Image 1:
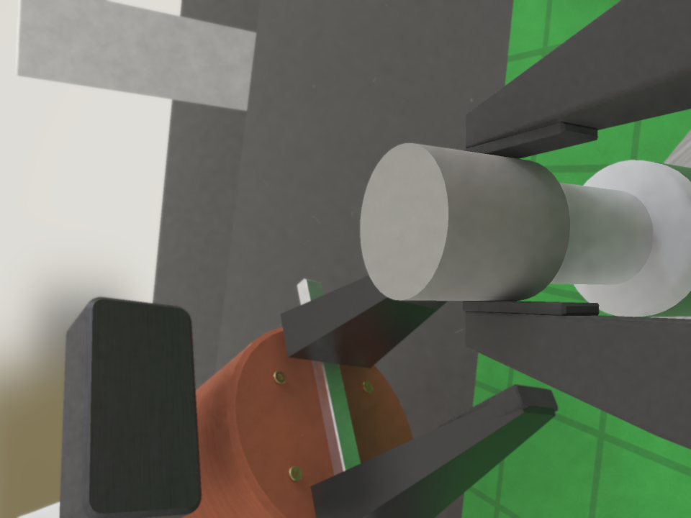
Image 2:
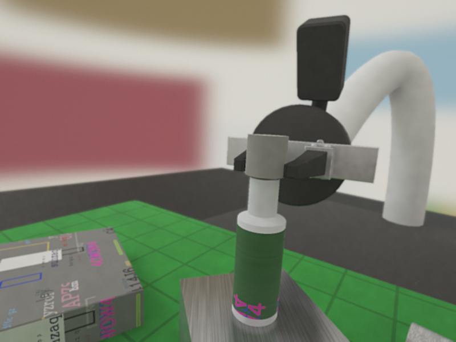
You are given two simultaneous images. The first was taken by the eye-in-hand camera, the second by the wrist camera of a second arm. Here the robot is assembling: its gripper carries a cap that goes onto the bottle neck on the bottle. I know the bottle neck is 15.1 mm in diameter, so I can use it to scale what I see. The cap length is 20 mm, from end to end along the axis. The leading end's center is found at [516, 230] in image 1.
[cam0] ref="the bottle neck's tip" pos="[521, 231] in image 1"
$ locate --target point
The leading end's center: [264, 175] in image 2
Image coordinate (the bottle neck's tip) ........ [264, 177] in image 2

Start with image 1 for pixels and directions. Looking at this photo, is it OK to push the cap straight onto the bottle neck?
Yes. It's lined up and straight, so push it straight on.
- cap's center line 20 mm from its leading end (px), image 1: [400, 222]
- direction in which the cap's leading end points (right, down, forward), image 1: [0.87, 0.03, 0.49]
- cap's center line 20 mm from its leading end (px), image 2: [268, 135]
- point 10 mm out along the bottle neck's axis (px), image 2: [266, 157]
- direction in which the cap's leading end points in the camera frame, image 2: [-0.05, 0.98, 0.17]
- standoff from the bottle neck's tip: 0.0010 m
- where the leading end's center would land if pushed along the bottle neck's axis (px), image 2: [264, 177]
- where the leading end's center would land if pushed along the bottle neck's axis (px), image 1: [521, 231]
